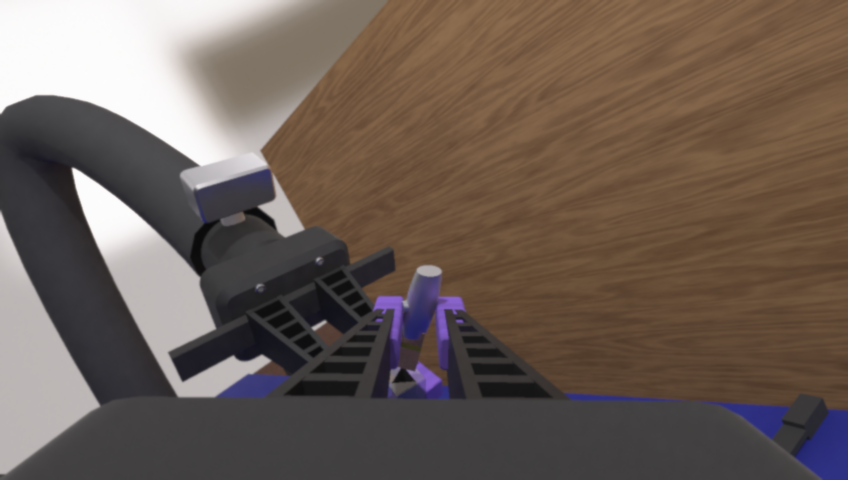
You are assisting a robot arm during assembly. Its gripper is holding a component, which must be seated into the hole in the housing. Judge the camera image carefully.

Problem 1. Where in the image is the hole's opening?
(403, 376)

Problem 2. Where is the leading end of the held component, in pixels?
(406, 364)

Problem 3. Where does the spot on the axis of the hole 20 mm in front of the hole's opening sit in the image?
(402, 341)

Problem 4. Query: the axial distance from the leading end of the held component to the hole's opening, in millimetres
9.5

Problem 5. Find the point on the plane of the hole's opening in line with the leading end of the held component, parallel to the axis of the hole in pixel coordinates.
(406, 380)

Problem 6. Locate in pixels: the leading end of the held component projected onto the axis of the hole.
(402, 360)

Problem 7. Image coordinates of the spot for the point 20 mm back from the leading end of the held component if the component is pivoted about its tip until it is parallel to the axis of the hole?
(405, 327)

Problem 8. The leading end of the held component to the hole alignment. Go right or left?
Left

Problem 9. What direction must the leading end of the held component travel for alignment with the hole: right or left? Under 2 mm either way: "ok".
ok

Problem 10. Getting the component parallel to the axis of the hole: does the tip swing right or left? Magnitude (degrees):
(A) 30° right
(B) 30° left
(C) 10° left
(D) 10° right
D

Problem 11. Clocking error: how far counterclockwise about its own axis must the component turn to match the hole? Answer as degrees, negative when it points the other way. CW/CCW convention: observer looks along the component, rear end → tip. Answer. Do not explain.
16

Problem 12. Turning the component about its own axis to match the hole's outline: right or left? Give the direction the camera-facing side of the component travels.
Right

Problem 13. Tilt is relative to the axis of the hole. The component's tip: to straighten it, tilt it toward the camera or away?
Away, by 3°.

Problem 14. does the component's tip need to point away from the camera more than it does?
yes

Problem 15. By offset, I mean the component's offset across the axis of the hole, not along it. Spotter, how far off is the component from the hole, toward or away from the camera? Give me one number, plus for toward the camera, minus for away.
+2.0 mm

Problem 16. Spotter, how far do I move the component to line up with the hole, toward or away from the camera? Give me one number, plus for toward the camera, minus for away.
-2.0 mm

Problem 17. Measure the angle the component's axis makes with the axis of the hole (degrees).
11
